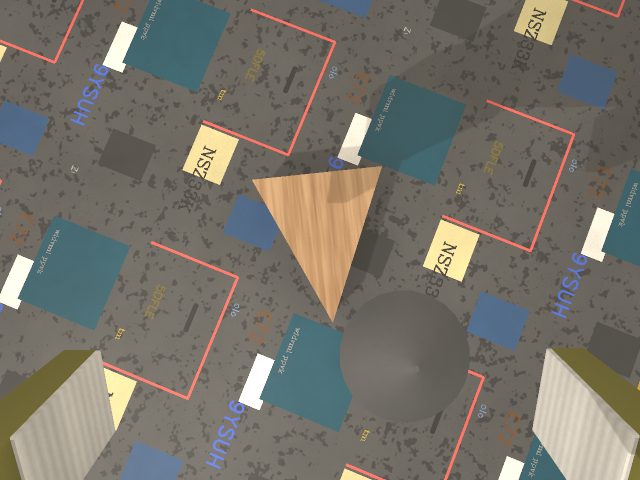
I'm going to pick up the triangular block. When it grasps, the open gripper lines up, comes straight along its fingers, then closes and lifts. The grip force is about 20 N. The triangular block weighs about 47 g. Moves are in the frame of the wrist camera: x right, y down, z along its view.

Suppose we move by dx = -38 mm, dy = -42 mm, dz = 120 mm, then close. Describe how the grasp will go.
A finger hits the triangular block on the way in.

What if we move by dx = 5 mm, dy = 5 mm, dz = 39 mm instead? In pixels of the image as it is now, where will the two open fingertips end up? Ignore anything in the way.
(186, 361) and (489, 360)

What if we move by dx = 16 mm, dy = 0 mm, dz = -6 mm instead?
(168, 401) and (626, 399)

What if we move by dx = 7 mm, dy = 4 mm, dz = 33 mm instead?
(185, 365) and (503, 364)
